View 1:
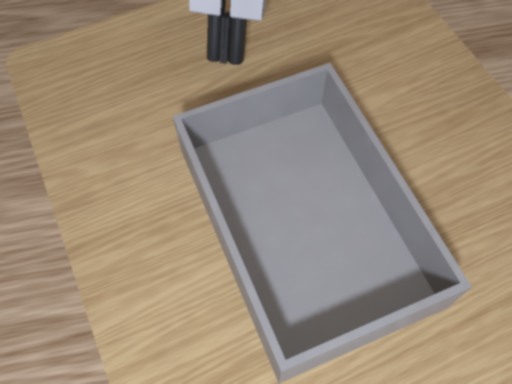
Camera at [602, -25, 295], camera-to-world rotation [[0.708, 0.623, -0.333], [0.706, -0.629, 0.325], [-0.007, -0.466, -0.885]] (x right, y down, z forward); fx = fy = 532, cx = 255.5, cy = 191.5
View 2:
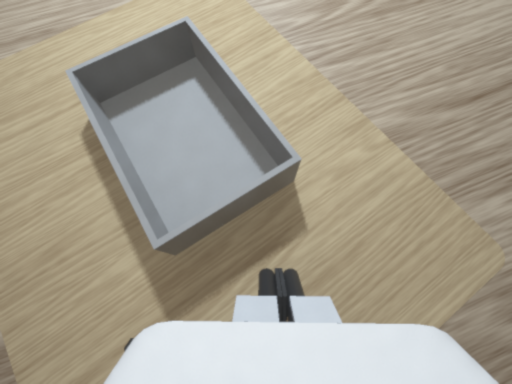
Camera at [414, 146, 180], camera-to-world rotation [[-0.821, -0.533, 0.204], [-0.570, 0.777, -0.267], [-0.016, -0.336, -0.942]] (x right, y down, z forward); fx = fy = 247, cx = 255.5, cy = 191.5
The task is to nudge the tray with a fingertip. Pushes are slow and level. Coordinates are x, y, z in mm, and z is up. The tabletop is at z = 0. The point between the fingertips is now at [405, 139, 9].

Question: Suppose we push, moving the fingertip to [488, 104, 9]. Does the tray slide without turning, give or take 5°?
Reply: Yes.
